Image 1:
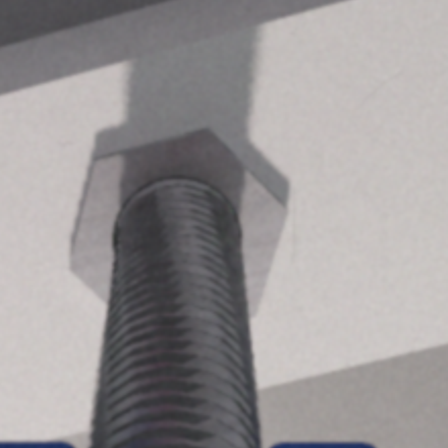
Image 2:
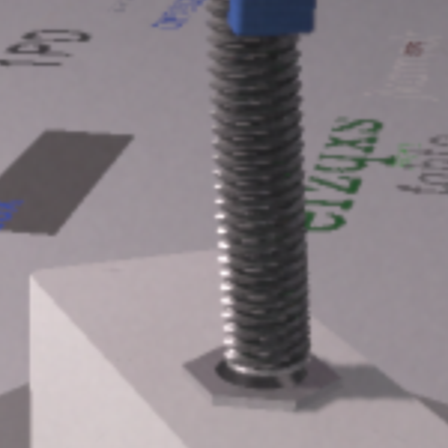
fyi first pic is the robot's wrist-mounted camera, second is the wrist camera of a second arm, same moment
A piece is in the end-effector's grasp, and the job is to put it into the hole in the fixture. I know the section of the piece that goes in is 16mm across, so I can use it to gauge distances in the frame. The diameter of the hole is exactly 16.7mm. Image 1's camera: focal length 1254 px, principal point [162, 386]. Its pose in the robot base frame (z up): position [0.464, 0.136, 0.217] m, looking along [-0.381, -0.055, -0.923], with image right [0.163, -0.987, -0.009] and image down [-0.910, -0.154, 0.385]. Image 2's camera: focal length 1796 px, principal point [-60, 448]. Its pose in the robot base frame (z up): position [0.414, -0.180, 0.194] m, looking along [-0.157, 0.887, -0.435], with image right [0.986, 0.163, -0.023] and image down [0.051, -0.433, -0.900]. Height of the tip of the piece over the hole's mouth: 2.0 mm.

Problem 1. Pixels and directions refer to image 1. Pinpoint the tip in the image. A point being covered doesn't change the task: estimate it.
[178, 236]
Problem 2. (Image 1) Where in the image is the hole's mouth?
[177, 241]
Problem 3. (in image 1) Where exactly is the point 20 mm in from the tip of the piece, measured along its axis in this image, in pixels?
[177, 301]
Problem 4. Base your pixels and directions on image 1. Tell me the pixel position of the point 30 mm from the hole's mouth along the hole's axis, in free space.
[177, 319]
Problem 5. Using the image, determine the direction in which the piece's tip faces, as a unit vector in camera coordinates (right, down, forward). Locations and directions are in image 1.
[0.02, -0.47, 0.88]
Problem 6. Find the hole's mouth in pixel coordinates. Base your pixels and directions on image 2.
[261, 371]
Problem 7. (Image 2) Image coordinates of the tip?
[268, 360]
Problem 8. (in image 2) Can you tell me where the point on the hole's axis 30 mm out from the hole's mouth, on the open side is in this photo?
[270, 214]
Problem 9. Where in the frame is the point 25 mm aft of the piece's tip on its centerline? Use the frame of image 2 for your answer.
[262, 231]
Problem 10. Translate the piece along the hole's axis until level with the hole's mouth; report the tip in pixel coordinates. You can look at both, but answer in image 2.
[267, 371]
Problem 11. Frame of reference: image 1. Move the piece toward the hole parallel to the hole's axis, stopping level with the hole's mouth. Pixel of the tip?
[178, 231]
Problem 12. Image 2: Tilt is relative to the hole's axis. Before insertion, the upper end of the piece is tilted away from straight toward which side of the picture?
Left
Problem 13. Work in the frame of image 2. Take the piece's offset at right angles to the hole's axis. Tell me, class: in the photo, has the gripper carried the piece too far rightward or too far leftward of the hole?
It has carried it too far rightward.
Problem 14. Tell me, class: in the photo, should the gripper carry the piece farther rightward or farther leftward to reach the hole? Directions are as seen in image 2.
It should carry it farther leftward.
